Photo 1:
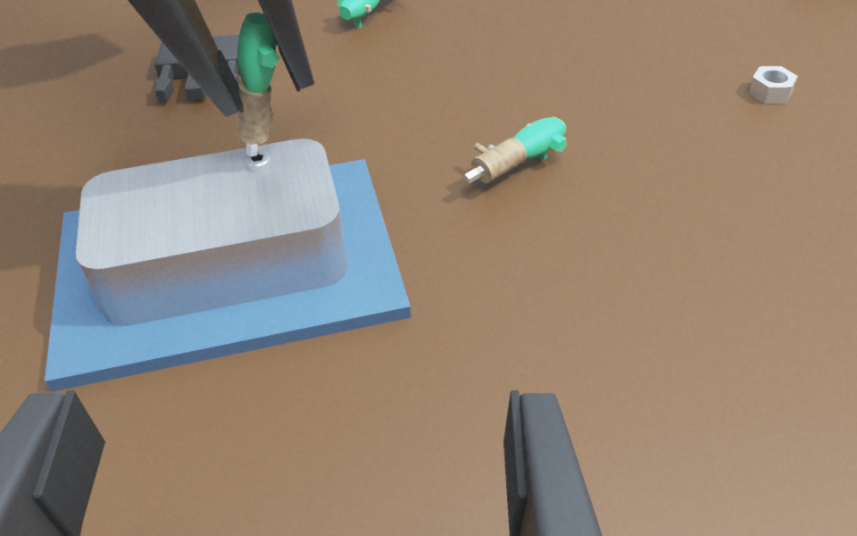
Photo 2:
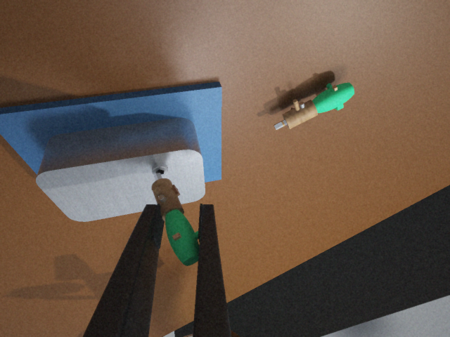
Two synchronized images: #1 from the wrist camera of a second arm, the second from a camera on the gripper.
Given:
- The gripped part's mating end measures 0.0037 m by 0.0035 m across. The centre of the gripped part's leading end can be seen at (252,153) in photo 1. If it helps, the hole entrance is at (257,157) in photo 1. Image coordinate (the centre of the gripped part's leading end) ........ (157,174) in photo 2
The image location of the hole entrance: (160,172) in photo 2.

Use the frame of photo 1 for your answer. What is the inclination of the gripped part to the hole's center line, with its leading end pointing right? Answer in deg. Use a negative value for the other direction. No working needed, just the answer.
-13

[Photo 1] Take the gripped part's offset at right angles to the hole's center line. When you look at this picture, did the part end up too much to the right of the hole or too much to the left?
left

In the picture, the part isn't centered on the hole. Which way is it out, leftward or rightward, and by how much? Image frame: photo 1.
Leftward, 1.4 mm

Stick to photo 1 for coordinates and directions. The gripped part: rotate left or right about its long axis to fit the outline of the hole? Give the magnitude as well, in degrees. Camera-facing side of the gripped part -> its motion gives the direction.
Hard to tell from this view: somewhere between 35° left and 1° right. A closer look or another angle would help.
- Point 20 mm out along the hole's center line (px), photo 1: (245,107)
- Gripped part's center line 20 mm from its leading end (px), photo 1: (254,102)
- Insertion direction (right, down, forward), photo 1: [0.04, 0.71, 0.70]
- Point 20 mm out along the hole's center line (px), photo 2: (162,204)
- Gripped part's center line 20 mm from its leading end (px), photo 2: (169,204)
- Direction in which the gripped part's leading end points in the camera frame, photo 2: [-0.43, -0.69, 0.59]
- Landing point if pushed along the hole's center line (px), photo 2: (157,172)
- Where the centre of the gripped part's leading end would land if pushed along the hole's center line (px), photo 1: (253,157)
